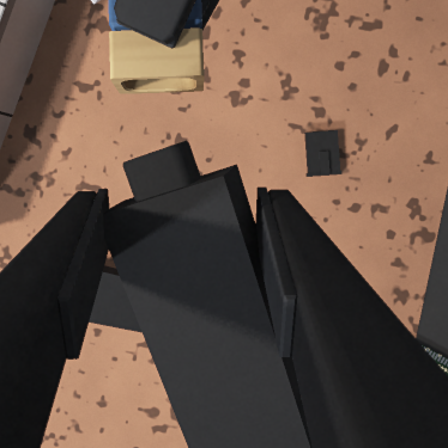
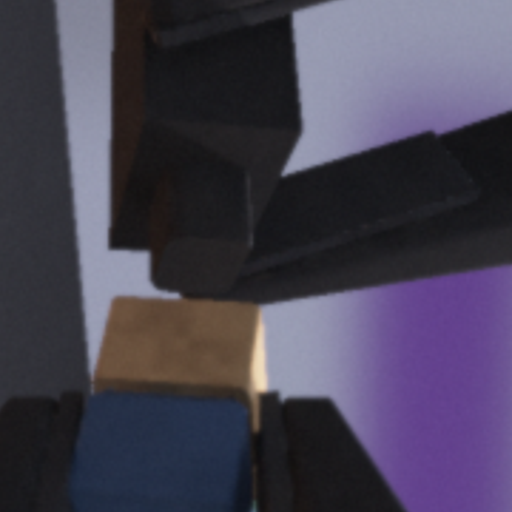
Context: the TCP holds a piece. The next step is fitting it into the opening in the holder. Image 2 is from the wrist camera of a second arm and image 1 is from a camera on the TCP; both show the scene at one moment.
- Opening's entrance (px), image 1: (159, 85)
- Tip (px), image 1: (155, 151)
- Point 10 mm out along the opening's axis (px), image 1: (160, 128)
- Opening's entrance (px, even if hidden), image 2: (193, 362)
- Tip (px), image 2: (199, 267)
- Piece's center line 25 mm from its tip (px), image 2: (193, 84)
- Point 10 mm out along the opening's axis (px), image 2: (205, 292)
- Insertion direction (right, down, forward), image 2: [-0.14, 0.77, -0.62]
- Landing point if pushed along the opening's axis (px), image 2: (180, 370)
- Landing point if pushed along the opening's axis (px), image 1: (153, 87)
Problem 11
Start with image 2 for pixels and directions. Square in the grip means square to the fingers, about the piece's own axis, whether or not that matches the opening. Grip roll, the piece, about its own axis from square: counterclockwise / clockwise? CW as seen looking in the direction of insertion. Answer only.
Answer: Counterclockwise
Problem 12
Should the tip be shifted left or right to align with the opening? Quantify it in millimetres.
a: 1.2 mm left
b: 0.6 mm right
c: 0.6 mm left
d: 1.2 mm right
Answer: d
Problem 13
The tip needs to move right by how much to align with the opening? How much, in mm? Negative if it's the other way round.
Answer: +1.2
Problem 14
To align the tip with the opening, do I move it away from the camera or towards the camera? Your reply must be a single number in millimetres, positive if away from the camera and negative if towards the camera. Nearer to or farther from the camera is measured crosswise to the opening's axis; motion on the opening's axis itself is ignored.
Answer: -1.9
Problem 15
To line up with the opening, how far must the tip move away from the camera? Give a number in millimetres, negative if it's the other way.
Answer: -1.9
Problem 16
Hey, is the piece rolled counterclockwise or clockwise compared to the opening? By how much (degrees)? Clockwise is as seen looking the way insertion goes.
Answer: Counterclockwise, 16 degrees
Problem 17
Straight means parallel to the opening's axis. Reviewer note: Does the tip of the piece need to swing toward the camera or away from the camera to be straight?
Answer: The tip needs to swing 15° toward the camera.
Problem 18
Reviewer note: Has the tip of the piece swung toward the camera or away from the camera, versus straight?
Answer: The tip has swung 15° away from the camera.
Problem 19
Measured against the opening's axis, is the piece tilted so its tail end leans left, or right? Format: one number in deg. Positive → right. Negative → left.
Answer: -11
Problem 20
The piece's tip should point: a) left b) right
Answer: a
